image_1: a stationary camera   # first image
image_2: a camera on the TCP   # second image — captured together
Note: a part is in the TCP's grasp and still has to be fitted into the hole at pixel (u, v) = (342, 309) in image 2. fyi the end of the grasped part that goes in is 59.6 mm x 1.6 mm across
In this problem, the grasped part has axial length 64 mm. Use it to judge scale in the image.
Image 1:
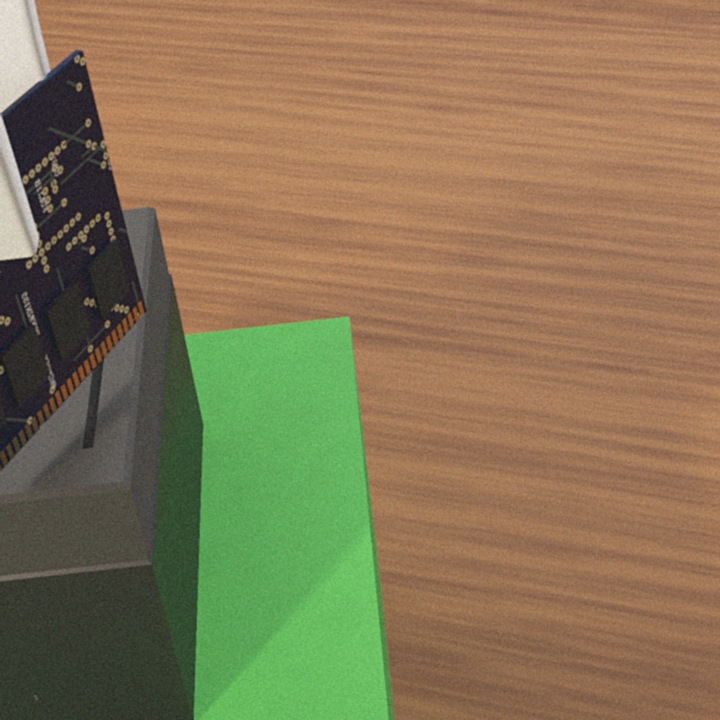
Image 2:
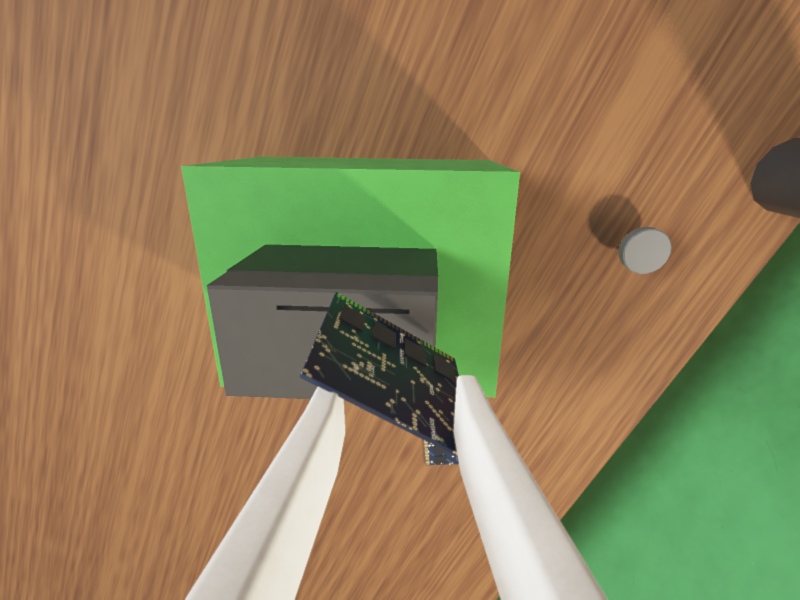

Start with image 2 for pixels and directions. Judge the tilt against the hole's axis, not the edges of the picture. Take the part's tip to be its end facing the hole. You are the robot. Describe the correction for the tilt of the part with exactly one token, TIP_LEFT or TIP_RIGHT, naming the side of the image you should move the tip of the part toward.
TIP_RIGHT
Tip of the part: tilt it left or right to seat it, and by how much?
Right by 3°
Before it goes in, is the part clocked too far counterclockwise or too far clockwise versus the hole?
clockwise
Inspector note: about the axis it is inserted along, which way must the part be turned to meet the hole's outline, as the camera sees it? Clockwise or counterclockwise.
counterclockwise
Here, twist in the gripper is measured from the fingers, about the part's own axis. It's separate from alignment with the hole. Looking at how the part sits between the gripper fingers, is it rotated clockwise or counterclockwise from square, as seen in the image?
Clockwise
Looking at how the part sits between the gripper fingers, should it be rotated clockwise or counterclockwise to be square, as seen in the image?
Counterclockwise
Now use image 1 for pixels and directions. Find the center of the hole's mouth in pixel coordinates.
x=99, y=357
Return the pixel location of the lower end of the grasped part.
x=63, y=399
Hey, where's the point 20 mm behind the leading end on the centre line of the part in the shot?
x=39, y=325
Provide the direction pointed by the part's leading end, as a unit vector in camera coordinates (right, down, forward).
[0.08, 0.73, 0.67]
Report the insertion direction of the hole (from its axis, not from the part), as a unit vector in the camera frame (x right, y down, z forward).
[0.09, 0.77, 0.63]
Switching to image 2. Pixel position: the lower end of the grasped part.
x=396, y=327
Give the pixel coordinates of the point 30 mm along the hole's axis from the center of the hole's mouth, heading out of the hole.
x=327, y=339
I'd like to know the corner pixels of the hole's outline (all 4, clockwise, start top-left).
x=276, y=305, x=409, y=309, x=408, y=314, x=277, y=309
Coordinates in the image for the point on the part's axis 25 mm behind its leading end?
x=395, y=355
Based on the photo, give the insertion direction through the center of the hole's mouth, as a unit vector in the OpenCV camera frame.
[0.05, -0.37, 0.93]
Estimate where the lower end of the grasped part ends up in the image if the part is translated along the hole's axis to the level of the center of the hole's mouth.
x=398, y=318
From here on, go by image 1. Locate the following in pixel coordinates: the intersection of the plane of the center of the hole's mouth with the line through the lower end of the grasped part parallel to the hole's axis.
x=73, y=434
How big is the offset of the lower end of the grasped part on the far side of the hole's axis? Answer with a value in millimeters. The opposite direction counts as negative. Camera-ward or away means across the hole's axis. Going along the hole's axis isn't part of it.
-23.4
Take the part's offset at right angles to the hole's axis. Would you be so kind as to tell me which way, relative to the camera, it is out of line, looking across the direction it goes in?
Toward the camera
